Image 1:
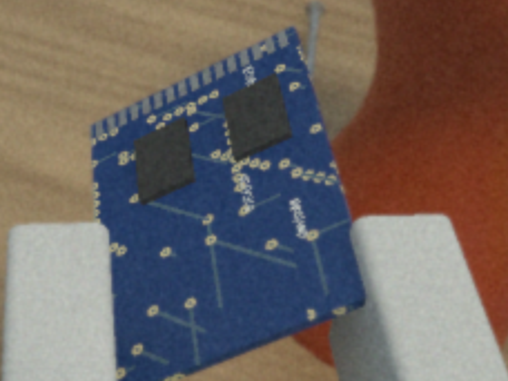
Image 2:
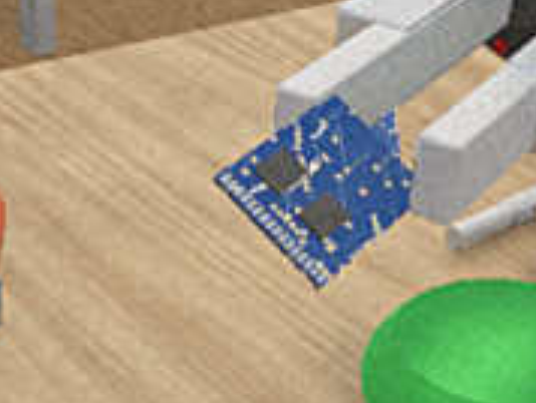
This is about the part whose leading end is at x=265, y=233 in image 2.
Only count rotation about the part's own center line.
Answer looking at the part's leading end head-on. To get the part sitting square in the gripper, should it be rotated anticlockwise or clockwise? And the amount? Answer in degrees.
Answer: 31° anticlockwise
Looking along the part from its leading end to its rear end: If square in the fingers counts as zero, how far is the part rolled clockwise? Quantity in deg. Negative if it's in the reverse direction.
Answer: 31
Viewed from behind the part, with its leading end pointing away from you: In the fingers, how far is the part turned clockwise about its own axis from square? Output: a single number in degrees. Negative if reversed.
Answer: -31
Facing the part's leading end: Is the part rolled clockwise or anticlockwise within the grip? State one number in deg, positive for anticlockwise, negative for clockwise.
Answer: -31
